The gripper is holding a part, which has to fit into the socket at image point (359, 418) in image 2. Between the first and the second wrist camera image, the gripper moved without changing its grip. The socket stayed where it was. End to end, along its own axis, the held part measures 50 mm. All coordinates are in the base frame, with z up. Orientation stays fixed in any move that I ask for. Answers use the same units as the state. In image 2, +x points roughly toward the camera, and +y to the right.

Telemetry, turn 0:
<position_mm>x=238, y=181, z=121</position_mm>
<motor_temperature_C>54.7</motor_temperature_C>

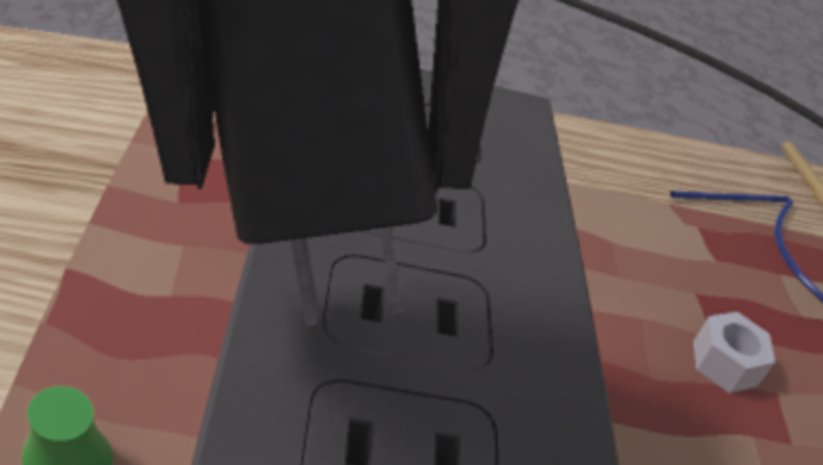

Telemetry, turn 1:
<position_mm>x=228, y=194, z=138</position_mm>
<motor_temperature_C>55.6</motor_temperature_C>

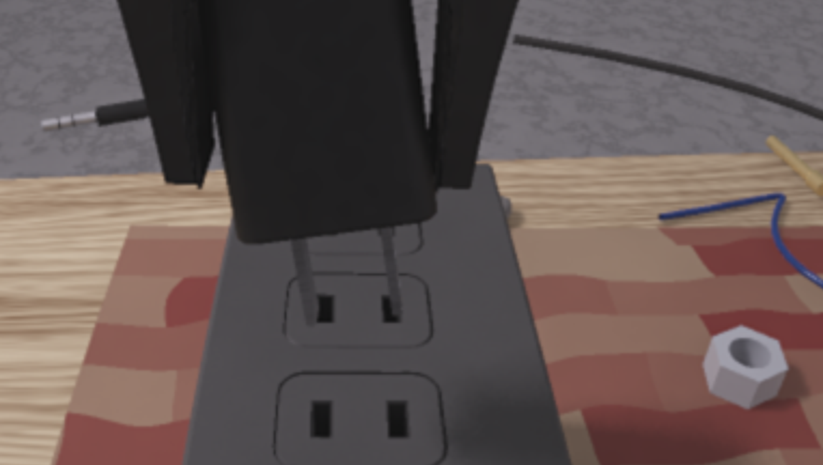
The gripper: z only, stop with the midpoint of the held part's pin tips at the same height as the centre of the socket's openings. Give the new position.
x=228, y=194, z=115
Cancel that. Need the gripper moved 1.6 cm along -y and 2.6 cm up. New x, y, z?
x=228, y=178, z=164
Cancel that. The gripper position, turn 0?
x=238, y=181, z=121
